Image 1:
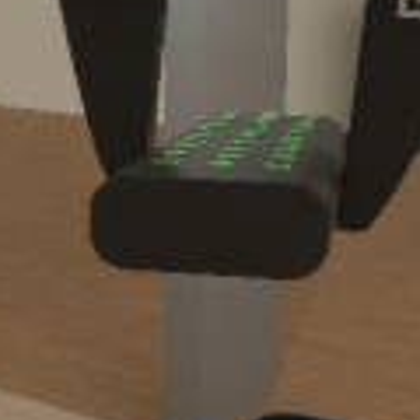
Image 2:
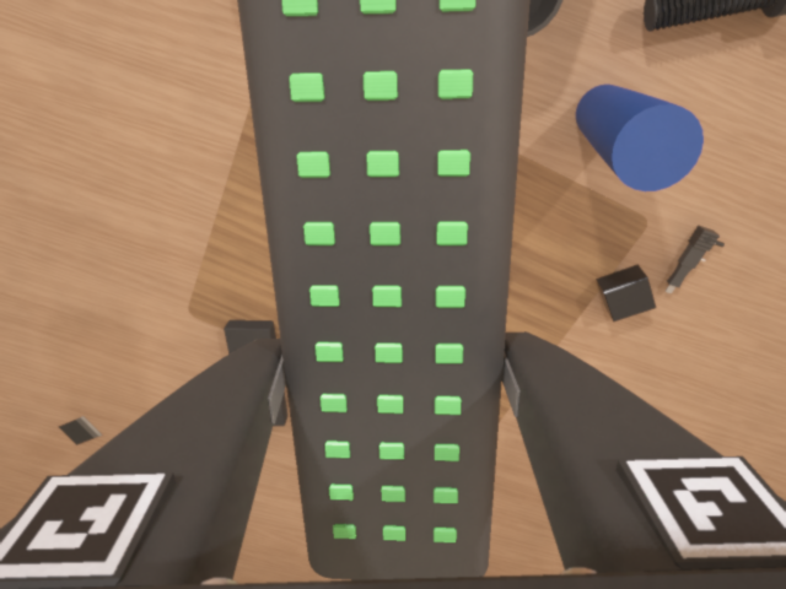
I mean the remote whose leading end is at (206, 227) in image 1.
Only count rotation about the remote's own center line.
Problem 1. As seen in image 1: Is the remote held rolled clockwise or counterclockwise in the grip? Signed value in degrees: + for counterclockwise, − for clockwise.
+5
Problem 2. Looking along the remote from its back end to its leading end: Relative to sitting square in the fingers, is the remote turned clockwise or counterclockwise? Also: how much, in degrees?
Clockwise, 5°
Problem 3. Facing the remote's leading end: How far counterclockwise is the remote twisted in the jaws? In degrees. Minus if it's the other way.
+5
